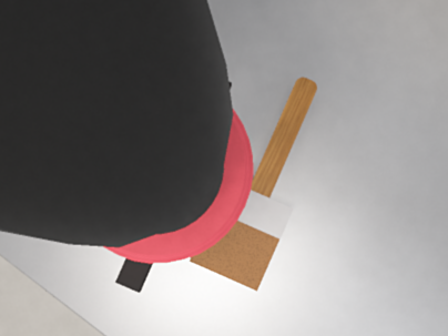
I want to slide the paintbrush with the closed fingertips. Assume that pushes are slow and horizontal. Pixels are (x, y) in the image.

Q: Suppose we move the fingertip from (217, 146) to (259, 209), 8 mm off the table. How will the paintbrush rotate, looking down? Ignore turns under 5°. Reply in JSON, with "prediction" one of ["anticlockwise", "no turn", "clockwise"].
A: {"prediction": "no turn"}
